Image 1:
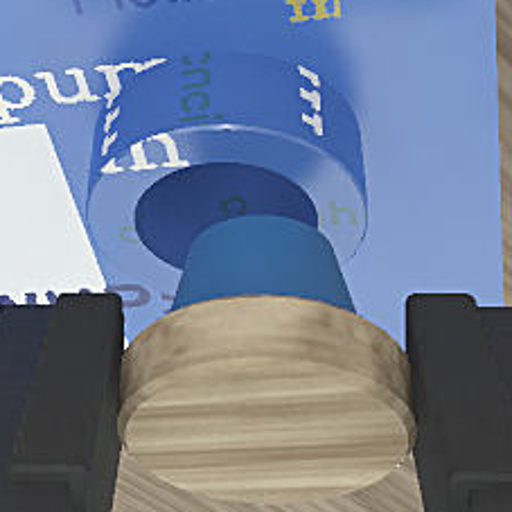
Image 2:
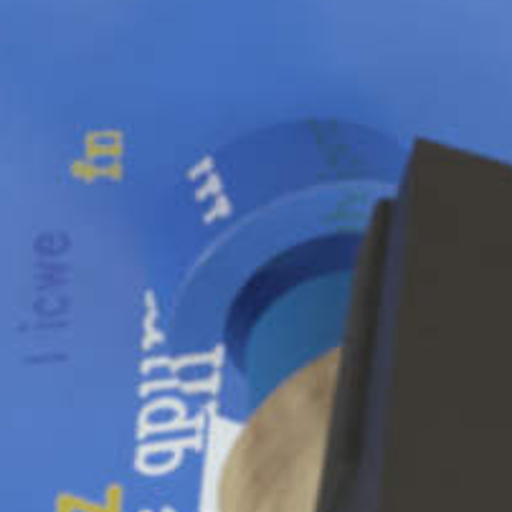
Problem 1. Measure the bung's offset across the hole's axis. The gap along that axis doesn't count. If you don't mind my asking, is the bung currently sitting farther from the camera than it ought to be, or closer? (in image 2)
closer
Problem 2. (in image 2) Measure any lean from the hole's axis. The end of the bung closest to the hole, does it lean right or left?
It leans left.
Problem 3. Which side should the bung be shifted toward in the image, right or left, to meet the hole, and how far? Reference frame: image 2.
Right, 0.9 mm
